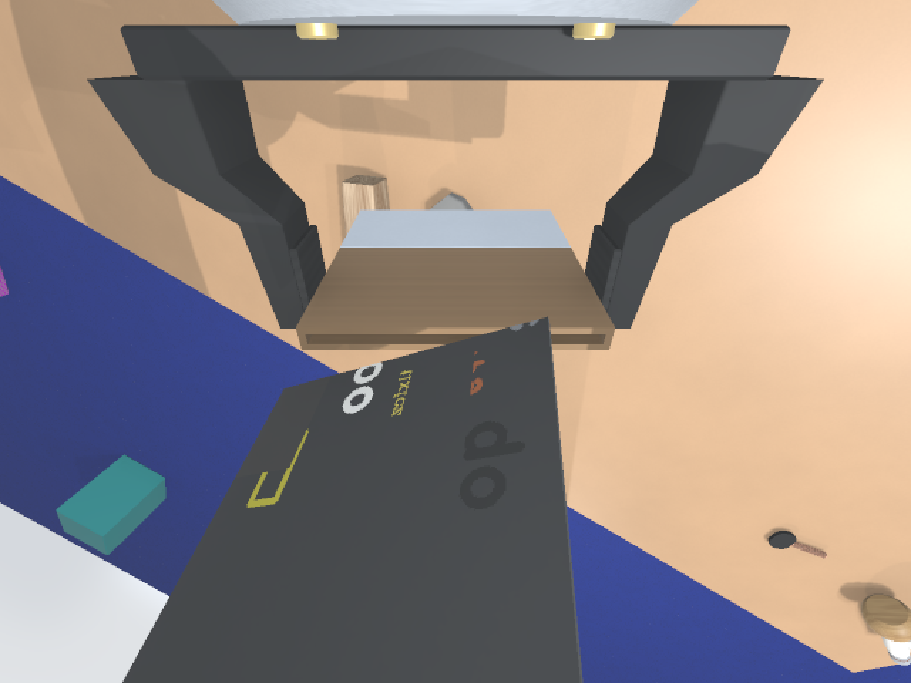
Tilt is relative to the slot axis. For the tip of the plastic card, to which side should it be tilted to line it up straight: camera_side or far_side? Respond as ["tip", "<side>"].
["tip", "far_side"]
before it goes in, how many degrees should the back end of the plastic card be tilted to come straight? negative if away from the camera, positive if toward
+7°
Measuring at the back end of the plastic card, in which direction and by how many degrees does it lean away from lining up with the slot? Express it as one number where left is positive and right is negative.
+6°
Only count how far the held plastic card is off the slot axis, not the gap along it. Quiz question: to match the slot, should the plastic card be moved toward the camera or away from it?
Toward it
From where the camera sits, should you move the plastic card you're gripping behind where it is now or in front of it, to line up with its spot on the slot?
In front
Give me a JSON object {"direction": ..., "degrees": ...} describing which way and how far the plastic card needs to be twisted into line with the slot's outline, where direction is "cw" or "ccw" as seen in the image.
{"direction": "cw", "degrees": 25}
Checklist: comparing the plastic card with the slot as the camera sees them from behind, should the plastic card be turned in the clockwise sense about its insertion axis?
Yes
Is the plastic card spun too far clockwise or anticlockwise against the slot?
anticlockwise
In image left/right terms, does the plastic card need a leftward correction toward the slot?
No
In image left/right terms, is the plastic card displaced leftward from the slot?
Yes
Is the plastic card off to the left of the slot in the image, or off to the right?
It's off to the left.
